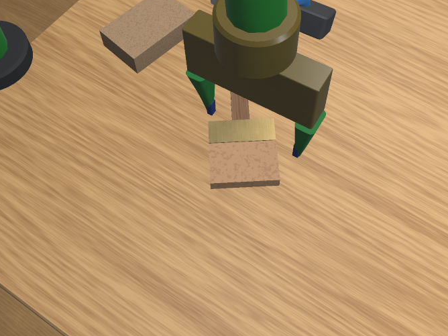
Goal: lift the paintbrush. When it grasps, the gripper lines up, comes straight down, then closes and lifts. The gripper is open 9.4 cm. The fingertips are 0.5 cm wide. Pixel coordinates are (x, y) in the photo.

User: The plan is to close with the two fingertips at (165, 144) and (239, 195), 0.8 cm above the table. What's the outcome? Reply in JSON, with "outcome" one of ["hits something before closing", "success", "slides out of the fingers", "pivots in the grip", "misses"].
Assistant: {"outcome": "slides out of the fingers"}
